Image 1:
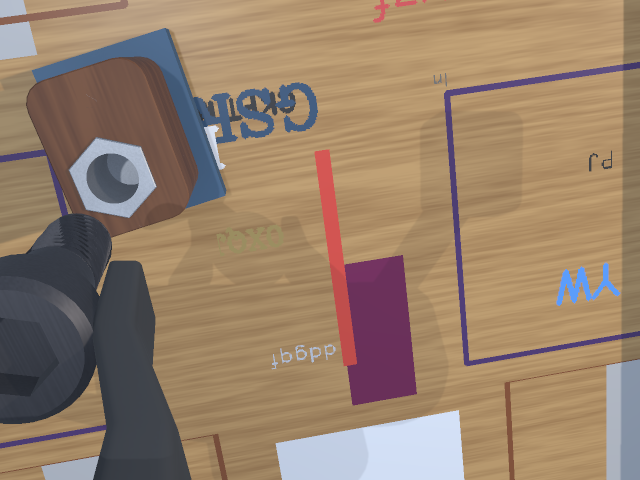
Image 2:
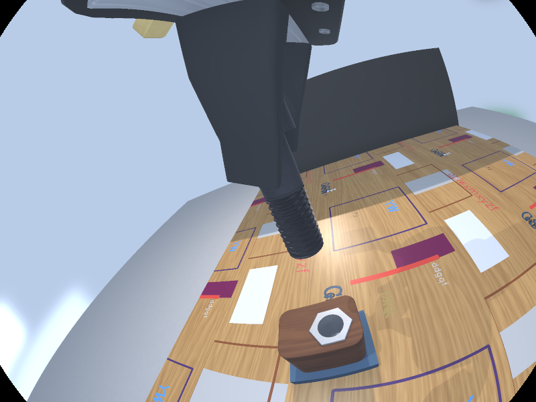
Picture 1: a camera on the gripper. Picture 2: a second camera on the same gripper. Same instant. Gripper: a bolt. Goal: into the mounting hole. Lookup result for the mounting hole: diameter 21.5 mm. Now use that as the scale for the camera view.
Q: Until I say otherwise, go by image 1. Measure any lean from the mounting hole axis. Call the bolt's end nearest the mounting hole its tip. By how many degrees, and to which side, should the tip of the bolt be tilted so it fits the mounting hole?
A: 4° to the right
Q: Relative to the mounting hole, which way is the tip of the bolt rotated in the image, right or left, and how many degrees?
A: Left, 4 degrees
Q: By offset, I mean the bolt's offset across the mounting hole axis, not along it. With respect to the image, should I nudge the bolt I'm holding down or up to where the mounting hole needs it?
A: up
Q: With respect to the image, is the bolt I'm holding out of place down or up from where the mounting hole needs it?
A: down
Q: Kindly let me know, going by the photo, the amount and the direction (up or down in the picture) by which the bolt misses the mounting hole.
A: Down, 4 mm
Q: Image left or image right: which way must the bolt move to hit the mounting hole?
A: Image left
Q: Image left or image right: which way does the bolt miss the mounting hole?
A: Image right
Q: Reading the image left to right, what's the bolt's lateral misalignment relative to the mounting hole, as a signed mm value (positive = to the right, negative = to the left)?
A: +6 mm
